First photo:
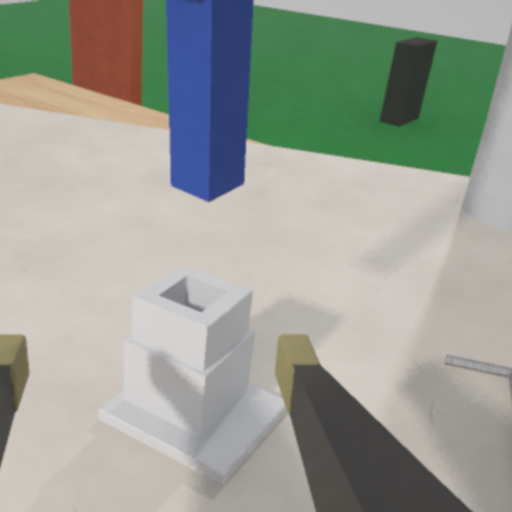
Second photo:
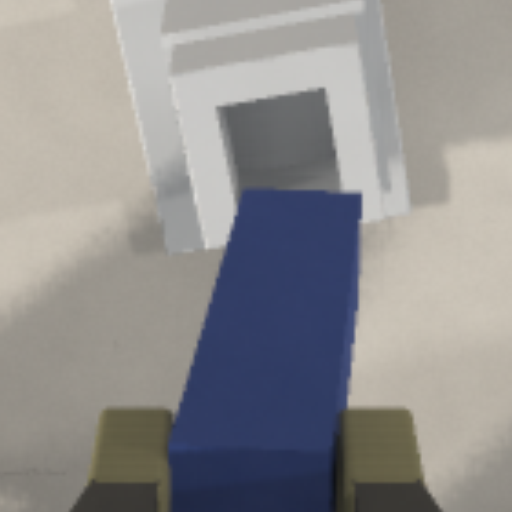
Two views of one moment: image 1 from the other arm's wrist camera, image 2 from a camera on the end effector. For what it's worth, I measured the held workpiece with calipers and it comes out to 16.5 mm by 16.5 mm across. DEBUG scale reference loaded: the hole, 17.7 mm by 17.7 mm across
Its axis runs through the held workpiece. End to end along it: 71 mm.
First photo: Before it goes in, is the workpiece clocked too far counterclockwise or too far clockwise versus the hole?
clockwise
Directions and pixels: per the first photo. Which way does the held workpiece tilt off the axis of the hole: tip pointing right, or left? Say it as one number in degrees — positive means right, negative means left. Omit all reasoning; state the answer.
3
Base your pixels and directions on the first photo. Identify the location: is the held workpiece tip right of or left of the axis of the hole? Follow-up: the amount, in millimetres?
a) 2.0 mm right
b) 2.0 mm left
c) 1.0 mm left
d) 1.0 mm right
a
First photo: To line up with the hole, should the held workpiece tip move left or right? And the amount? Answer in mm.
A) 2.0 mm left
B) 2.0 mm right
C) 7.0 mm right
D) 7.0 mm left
A
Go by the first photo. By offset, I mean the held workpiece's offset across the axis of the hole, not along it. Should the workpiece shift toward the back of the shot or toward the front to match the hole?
Toward the front
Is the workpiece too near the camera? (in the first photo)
No
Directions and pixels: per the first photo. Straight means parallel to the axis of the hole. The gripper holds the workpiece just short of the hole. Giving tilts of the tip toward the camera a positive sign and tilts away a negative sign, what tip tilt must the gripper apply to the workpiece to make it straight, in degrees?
+5°
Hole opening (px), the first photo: (193, 293)
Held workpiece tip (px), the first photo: (207, 185)
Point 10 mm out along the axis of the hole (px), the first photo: (195, 267)
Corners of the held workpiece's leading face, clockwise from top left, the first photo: (170, 186), (206, 169), (244, 184), (208, 202)
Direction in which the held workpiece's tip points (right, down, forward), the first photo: [0.04, 0.78, 0.63]
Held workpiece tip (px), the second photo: (301, 245)
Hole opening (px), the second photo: (280, 149)
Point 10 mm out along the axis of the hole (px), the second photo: (281, 170)
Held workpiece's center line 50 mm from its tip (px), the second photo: (268, 418)
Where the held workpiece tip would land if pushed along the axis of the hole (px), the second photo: (294, 152)
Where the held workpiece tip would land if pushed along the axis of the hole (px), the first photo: (199, 291)
